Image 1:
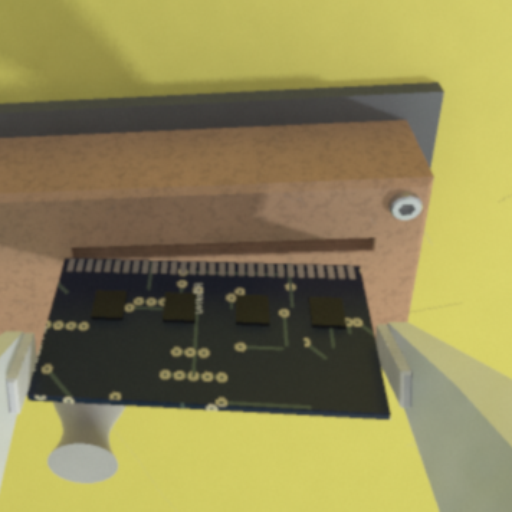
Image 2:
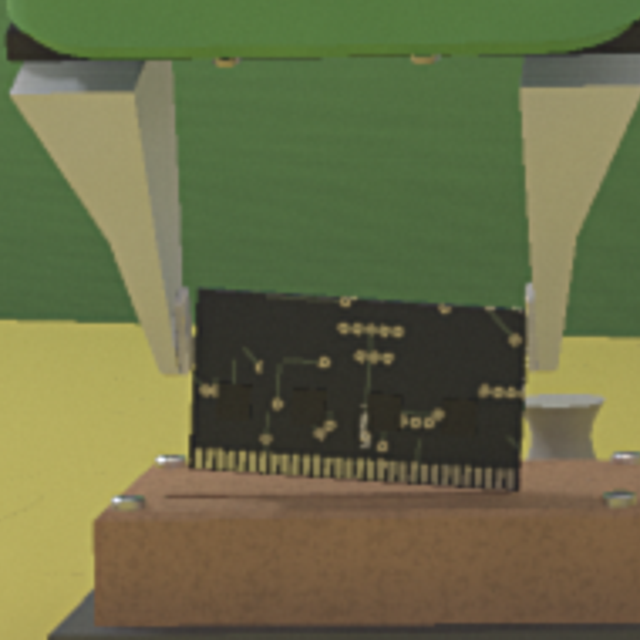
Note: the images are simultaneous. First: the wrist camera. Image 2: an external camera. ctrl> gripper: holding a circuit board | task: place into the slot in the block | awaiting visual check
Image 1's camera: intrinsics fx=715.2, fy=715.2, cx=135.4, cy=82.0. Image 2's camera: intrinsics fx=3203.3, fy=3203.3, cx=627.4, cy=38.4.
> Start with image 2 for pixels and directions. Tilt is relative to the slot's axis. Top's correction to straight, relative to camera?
3° away from the camera.
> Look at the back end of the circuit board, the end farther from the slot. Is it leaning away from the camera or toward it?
Toward it
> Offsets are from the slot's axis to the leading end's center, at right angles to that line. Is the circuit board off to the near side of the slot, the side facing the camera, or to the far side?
far
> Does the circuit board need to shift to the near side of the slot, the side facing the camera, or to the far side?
near
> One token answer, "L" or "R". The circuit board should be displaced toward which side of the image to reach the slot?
L
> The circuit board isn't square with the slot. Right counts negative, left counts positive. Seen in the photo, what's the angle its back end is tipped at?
-4°
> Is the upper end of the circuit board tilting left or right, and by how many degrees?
Right, 4 degrees
